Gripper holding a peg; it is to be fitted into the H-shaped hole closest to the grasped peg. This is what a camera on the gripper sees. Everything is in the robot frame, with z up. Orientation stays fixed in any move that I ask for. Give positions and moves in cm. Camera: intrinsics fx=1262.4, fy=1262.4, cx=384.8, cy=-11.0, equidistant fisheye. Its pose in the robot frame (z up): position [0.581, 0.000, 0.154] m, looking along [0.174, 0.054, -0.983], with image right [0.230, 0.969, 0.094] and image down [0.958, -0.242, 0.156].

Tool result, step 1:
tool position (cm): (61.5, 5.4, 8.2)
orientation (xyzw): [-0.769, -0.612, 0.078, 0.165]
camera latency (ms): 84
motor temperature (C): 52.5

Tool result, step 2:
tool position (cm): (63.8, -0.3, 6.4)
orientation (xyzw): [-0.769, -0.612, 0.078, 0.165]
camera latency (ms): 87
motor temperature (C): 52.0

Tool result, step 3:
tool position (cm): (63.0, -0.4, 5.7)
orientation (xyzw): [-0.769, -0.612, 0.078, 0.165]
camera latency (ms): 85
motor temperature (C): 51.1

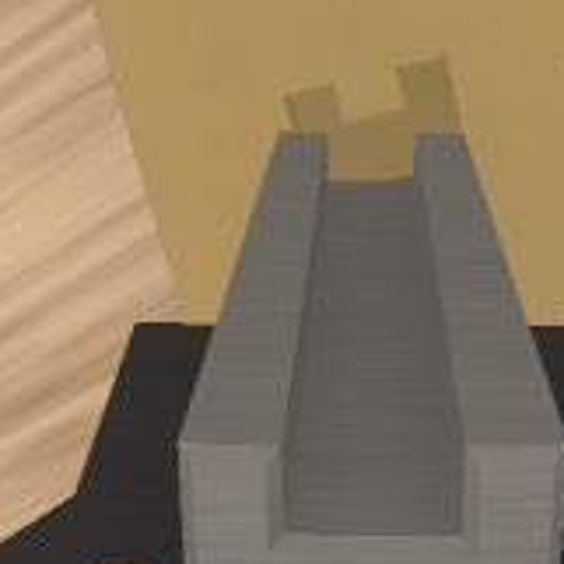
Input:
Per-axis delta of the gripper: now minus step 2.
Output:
(-0.8, -0.1, -0.7)
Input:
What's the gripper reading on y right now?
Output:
-0.4
